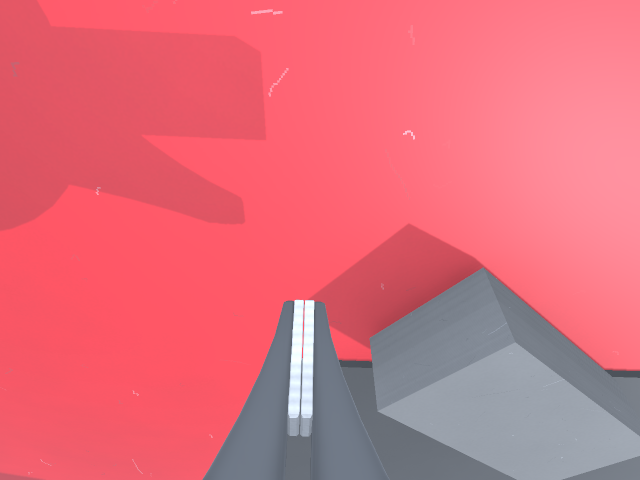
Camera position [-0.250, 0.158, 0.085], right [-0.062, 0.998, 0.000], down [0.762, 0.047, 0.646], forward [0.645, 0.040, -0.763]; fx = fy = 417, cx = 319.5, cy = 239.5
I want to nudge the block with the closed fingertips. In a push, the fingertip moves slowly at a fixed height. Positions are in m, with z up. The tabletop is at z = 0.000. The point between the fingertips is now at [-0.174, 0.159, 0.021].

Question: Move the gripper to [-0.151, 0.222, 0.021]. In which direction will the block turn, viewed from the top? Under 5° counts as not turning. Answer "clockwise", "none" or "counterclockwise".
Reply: clockwise
